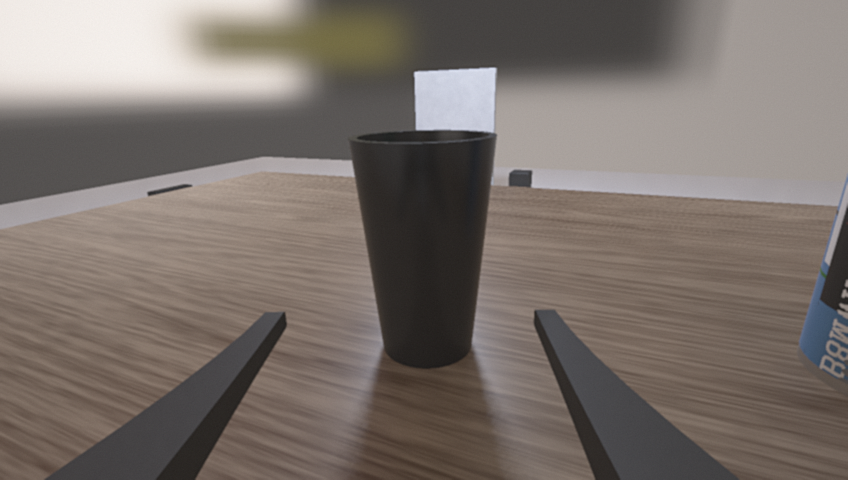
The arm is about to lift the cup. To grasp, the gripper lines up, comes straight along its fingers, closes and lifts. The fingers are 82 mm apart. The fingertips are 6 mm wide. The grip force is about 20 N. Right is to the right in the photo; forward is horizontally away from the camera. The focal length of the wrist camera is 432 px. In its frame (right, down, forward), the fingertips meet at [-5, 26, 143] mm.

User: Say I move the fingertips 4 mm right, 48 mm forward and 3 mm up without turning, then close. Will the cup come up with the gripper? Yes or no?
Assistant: No
